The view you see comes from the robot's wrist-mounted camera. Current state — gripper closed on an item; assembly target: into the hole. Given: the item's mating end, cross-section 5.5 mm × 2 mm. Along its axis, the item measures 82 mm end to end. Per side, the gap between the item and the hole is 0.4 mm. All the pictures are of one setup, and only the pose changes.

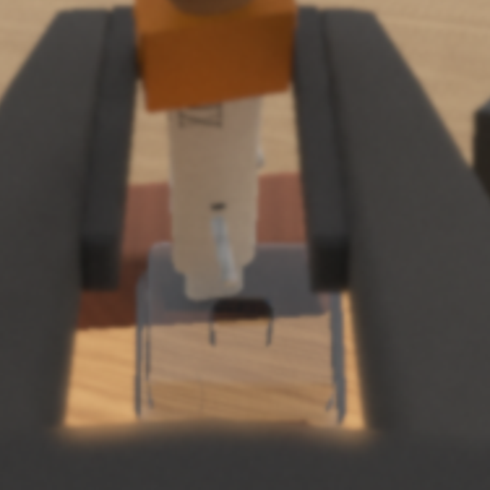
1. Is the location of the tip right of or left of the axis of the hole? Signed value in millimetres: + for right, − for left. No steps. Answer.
-3
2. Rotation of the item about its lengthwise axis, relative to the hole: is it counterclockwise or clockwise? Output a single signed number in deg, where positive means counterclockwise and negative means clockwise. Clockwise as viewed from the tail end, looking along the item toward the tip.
10
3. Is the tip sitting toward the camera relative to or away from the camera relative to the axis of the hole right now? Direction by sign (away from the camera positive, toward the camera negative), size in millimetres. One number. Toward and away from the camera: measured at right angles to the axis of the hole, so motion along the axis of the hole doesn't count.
2
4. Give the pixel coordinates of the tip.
(214, 288)
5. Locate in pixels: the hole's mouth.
(241, 311)

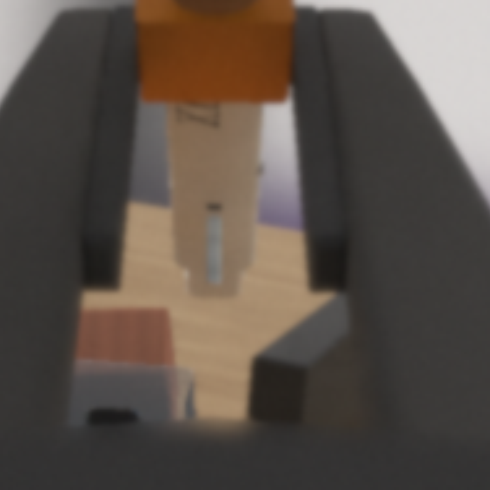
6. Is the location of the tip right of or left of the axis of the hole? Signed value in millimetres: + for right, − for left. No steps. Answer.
7
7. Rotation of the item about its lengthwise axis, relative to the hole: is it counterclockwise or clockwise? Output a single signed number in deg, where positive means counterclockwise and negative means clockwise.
0
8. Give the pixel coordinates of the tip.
(214, 288)
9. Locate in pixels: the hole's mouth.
(113, 420)
